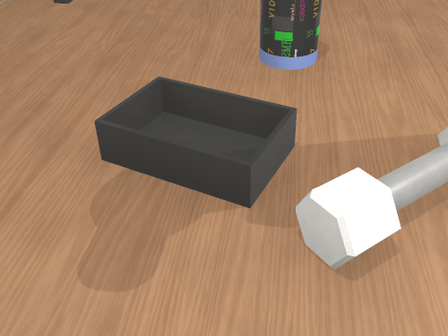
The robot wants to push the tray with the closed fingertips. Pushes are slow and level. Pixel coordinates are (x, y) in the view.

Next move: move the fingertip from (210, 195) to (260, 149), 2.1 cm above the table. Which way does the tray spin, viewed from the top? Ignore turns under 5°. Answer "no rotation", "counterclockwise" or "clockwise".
counterclockwise
